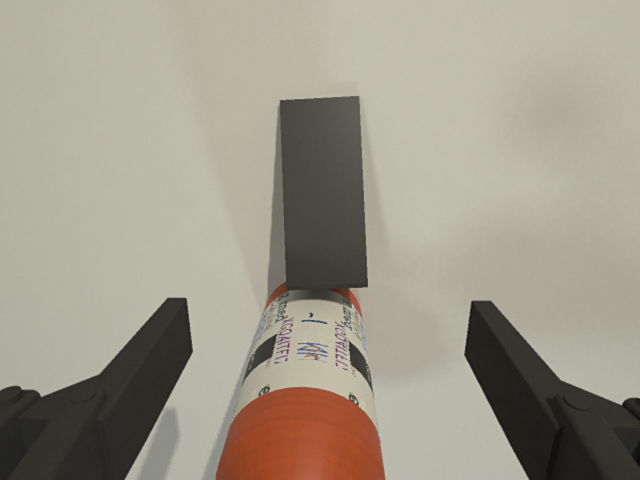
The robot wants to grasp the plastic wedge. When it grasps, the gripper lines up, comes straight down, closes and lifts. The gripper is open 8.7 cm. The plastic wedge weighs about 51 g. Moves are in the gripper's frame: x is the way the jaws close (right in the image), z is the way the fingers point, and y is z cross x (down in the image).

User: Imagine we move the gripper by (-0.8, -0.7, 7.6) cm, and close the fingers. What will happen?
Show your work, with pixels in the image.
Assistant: Open fingertips: (221, 230) and (403, 231)
Their height above the table: 1.3 cm
Way in: clear.
The fingers overlap it by 2.0 cm from their tips.
Width at the pads: 3.5 cm
Once gripped, the pads press on it head-on.
Weight: about 51 g
Center of mass: (324, 212), 0.9 cm horizontally from the middle of where it's gripped
The pads can hold that.
Answer: It's held firmly, and lifts cleanly.

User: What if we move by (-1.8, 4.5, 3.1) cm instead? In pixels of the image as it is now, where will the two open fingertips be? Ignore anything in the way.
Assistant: (180, 379) and (387, 381)

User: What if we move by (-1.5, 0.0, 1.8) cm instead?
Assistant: (164, 299) and (410, 301)

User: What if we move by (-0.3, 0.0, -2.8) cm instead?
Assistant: (145, 384) and (492, 388)

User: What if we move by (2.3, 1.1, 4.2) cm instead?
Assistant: (279, 297) and (489, 299)

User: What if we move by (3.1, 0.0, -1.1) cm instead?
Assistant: (283, 347) and (588, 350)

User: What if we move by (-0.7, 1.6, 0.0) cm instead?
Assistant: (173, 367) and (439, 370)

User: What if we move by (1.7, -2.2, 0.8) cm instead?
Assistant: (244, 252) and (521, 254)
